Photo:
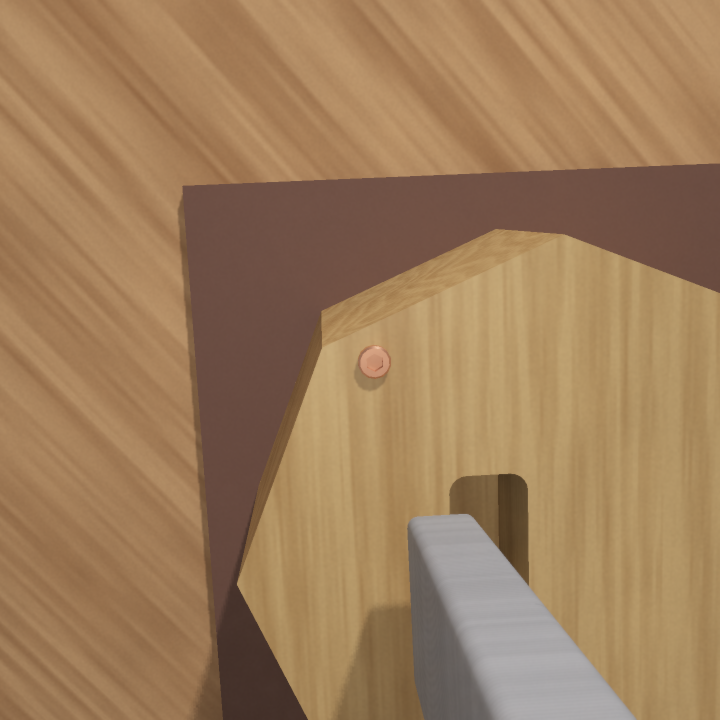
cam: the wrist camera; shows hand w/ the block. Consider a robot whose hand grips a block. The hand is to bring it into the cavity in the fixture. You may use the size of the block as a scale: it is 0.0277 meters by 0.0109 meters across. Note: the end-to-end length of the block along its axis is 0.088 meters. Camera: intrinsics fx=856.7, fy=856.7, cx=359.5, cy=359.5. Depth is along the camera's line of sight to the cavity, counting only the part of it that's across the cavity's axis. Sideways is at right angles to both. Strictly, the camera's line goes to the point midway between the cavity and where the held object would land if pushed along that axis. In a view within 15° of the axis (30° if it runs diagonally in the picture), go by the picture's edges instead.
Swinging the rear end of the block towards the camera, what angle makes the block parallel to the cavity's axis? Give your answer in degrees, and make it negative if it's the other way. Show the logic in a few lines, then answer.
Tip at (444, 601)
30 mm back along its center line: (478, 677)
If it were straight, that would be at (480, 709)
The difference has a component of 29.3 px nearer to the camera
At about 7.41 px/mm, that's 29.3 / 7.41 = 4.0 mm
Its rear end leans asin(4.0 / 30) = 8° that way, so its tip points further from the camera
So: -8

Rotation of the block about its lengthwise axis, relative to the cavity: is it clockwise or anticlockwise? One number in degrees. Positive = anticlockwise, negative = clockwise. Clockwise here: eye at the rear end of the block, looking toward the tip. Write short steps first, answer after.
Across its tip, its midline runs from (410, 603) to (479, 599)
Matched to the cavity, that would run from (410, 603) to (479, 599)
So it's rolled about 0°
So: 0

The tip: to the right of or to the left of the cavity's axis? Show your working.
Tip at (444, 601), cavity at (489, 558)
Gap along the axis ≈ 13.8 mm
Pushed straight in, it lands at (433, 566)
Its miss has a component of 55.2 px to the left
Scale that way ≈ 5.75 px/mm
Offset = 55.2 / 5.75 = 9.6 mm
So: left

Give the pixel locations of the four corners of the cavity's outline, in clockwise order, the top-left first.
(448, 477), (527, 472), (529, 637), (453, 642)

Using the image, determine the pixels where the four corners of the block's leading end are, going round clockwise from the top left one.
(406, 516), (475, 512), (482, 685), (414, 690)

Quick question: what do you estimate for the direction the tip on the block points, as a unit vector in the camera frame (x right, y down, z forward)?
[-0.04, -0.03, 1.00]

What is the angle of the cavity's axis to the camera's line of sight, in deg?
25

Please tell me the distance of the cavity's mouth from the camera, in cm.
15.5 cm
